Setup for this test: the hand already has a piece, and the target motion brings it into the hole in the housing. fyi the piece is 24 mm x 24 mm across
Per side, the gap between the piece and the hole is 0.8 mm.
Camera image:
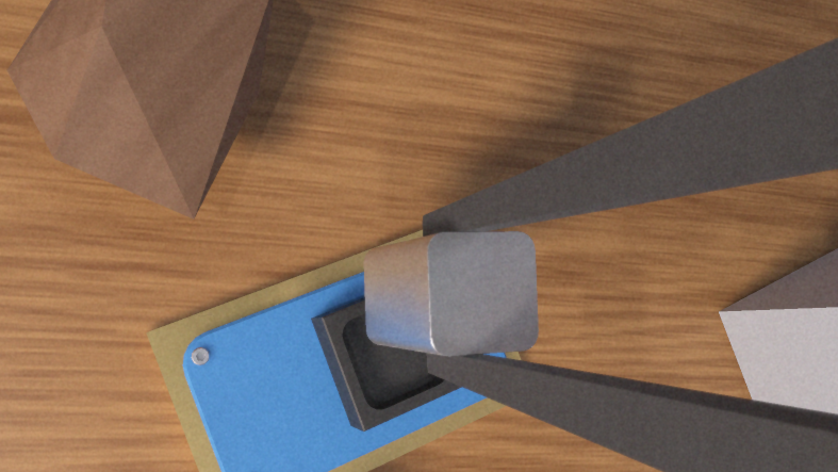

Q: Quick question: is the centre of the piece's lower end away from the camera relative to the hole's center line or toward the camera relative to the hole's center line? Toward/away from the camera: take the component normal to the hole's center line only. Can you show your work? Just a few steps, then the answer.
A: Leading end at (409, 294), hole at (396, 352)
Gap along the axis ≈ 13.3 mm
Pushed straight in, it lands at (390, 297)
Its miss has a component of 4.1 px toward the camera
Scale that way ≈ 3.47 px/mm
Offset = 4.1 / 3.47 = 1.2 mm
So: toward
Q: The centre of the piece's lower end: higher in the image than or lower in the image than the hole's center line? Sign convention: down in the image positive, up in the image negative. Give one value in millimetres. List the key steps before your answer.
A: Leading end at (409, 294), hole at (396, 352)
Gap along the axis ≈ 13.3 mm
Pushed straight in, it lands at (390, 297)
Its miss has a component of 54.6 px up in the image
Scale that way ≈ 3.72 px/mm
Offset = 54.6 / 3.72 = 14.7 mm
So: -14.7
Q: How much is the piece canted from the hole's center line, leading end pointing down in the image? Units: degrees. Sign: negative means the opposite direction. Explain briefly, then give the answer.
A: Leading end at (409, 294)
30 mm back along its center line: (472, 293)
If it were straight, that would be at (469, 286)
The difference has a component of 6.7 px down in the image
At about 4.9 px/mm, that's 6.7 / 4.9 = 1.4 mm
Its tail end leans asin(1.4 / 30) = 3° that way, so its leading end points up in the image
So: -3
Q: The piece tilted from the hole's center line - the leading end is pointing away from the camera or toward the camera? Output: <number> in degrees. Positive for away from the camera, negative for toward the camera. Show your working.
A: Leading end at (409, 294)
30 mm back along its center line: (472, 293)
If it were straight, that would be at (469, 286)
The difference has a component of 3.0 px away from the camera
At about 4.44 px/mm, that's 3.0 / 4.44 = 0.7 mm
Its tail end leans asin(0.7 / 30) = 1° that way, so its leading end points toward the camera
So: -1
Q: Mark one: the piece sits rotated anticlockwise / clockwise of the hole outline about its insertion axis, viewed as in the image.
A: clockwise
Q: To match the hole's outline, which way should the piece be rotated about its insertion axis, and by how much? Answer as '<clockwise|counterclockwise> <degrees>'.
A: counterclockwise 18
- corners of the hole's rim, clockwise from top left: (337, 324), (420, 291), (452, 378), (371, 415)
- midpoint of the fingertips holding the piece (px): (432, 293)
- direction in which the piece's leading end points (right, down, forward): [-0.27, 0.02, 0.96]
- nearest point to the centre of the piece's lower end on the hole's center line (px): (416, 353)
